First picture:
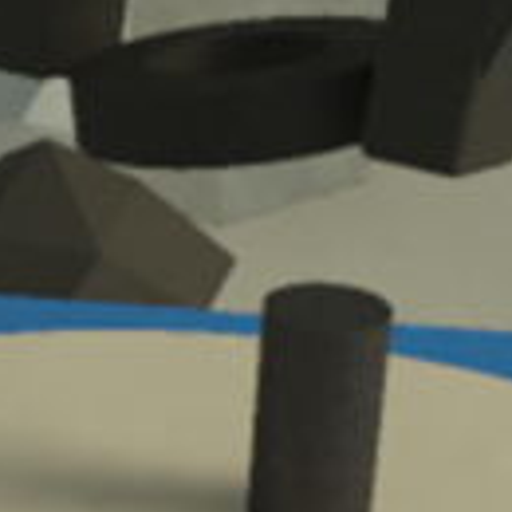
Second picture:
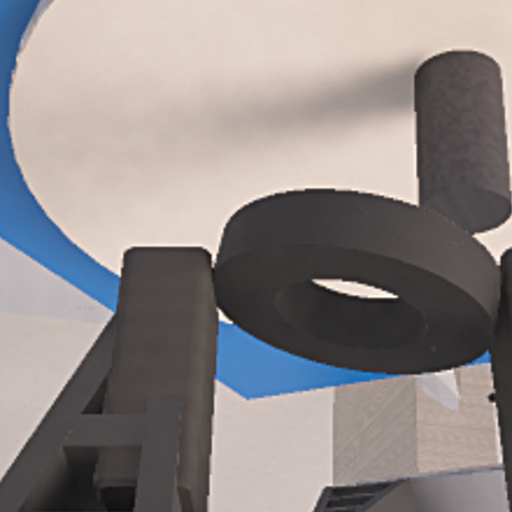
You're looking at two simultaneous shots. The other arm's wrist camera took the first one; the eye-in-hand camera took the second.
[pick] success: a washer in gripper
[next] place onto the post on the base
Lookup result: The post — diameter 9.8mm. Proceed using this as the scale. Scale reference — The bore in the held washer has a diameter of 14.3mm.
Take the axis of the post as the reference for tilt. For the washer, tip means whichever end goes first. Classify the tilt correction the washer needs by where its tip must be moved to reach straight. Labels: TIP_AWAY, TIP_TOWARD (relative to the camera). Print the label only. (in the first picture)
TIP_AWAY
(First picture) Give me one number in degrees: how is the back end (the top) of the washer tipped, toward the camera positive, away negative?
-4°
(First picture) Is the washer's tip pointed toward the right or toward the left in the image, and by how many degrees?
Toward the right, 9°
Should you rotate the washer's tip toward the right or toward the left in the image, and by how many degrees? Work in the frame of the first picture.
Toward the left, 9°
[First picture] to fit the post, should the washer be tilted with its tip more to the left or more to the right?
left
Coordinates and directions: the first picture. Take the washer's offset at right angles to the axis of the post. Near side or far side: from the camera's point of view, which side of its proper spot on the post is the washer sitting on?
Far side
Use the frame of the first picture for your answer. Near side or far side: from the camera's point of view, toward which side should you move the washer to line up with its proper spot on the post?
Near side
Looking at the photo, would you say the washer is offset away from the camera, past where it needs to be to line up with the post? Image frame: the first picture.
Yes
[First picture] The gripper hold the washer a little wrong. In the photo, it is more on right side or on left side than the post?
Left side
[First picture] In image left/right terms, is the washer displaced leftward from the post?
Yes
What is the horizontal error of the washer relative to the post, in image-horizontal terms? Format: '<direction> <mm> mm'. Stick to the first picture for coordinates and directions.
left 7.3 mm
